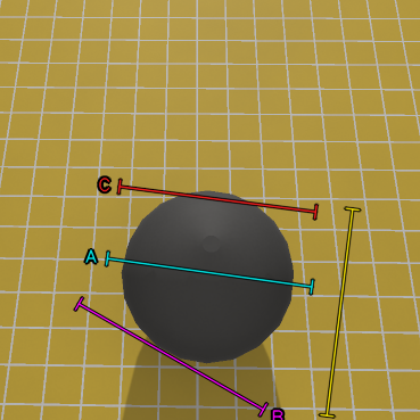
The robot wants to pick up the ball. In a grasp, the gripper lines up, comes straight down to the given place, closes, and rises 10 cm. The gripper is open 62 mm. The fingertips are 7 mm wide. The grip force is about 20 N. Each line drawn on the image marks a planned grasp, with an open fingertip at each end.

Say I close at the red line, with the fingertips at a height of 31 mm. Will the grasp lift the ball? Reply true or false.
false
